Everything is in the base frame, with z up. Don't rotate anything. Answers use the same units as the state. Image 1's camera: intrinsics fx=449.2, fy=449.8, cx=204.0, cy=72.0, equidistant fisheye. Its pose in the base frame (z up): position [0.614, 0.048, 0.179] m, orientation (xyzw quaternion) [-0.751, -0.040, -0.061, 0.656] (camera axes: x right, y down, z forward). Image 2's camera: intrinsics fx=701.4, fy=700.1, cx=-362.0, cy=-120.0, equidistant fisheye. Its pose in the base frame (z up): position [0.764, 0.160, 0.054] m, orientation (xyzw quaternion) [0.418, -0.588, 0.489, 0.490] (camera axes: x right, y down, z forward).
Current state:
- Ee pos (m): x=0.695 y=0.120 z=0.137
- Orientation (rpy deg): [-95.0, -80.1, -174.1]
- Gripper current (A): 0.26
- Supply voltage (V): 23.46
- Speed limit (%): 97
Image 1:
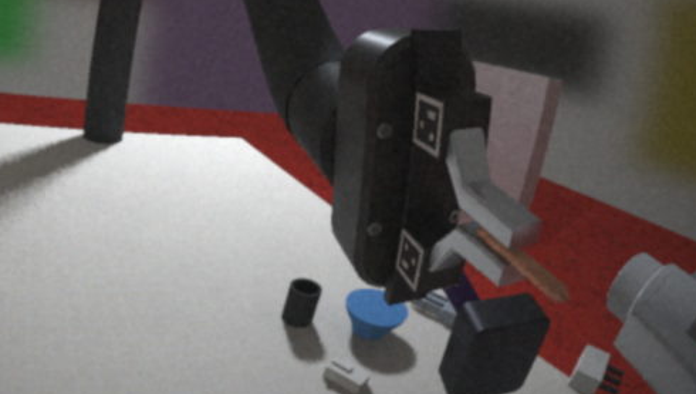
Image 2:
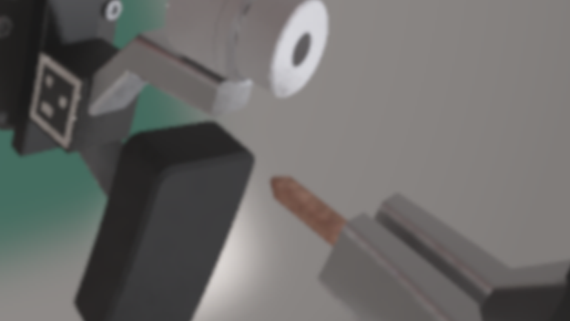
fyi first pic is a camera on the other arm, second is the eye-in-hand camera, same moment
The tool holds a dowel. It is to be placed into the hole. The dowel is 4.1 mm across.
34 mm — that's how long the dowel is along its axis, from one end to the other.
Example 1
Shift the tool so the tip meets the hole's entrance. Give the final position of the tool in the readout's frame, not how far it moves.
x=0.716 y=0.118 z=0.139
